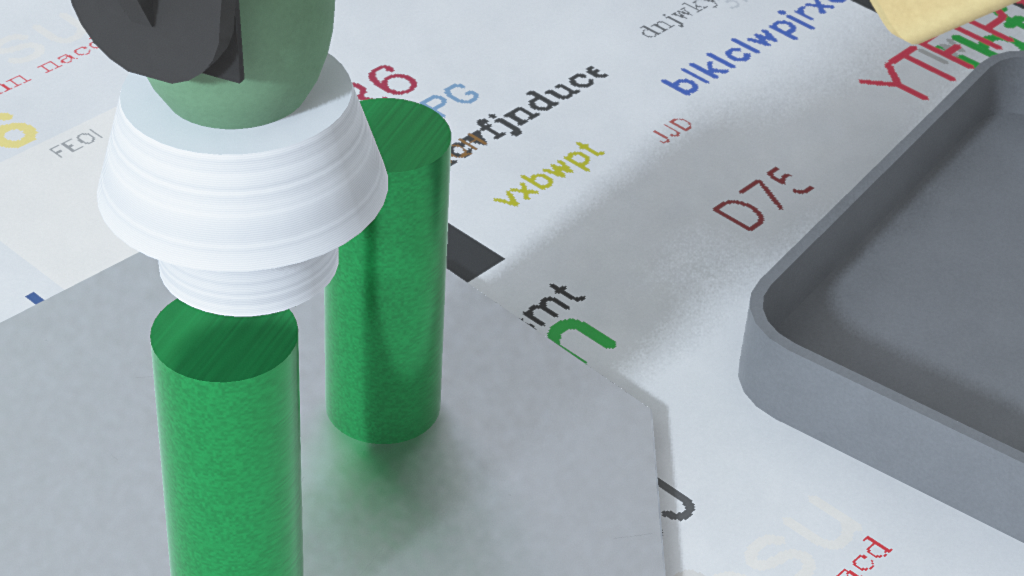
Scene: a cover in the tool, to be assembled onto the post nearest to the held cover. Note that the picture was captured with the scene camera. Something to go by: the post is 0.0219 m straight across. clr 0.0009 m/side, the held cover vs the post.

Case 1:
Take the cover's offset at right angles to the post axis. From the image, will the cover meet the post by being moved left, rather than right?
Yes
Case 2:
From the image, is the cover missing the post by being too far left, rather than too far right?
No
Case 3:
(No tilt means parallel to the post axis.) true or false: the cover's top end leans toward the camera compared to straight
false
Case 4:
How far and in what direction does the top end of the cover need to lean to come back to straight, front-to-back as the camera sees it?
2° toward the camera
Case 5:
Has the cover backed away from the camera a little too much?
Yes
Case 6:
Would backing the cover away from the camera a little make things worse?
Yes
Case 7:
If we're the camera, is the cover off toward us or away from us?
away from us
